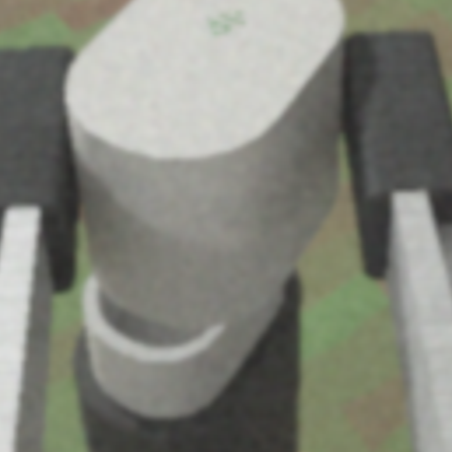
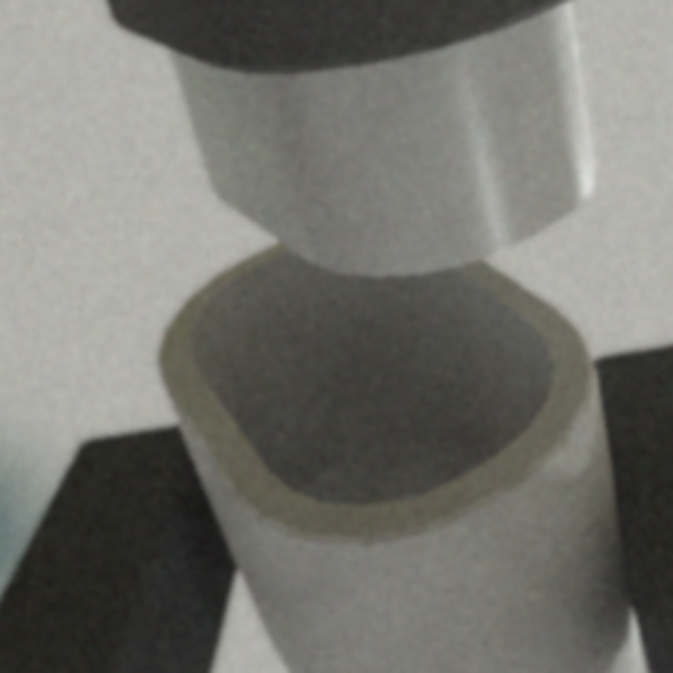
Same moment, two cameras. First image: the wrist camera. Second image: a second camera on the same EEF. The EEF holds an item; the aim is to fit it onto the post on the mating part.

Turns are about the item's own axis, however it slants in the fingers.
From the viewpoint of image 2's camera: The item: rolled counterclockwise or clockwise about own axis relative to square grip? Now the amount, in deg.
counterclockwise, 32°
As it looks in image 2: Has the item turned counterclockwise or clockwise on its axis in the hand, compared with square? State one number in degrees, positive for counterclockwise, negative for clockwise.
32
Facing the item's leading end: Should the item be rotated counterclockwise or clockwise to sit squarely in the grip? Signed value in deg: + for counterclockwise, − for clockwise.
-32
